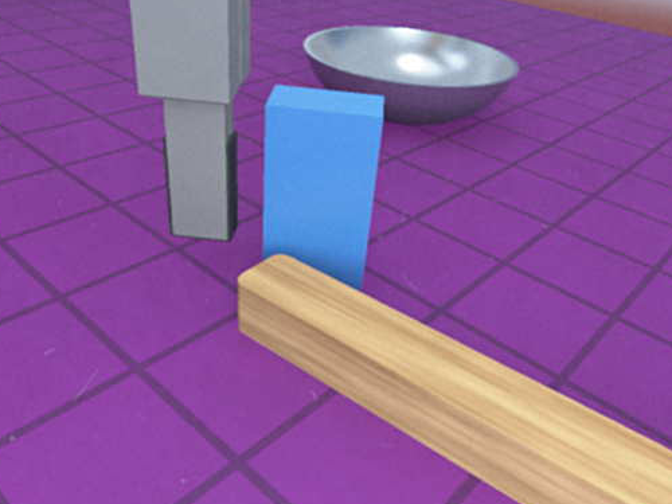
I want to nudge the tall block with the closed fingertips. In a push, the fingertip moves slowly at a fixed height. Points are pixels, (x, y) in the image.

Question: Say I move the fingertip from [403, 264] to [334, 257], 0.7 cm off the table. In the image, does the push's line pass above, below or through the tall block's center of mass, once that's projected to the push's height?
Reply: Through it

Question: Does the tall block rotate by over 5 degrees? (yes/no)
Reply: no
